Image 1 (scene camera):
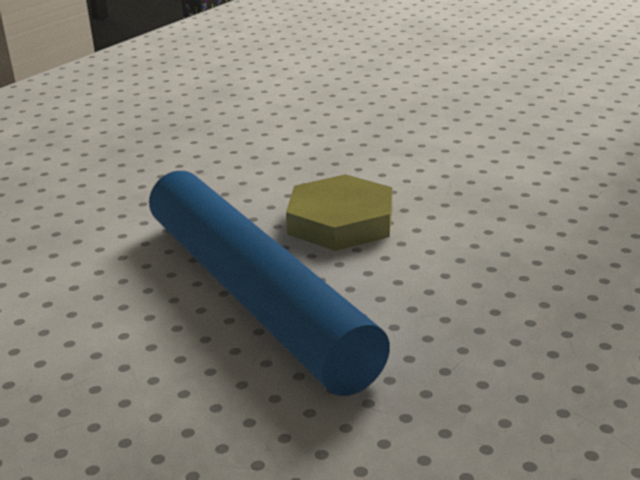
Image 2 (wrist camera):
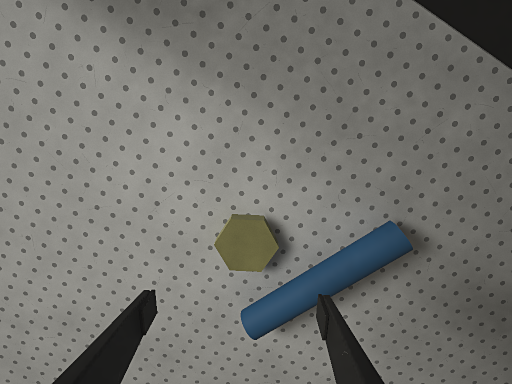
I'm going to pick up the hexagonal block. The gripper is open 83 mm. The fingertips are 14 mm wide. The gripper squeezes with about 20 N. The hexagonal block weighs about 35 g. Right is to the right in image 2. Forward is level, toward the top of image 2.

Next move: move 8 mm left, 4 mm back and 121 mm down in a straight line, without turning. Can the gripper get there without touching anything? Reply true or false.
true
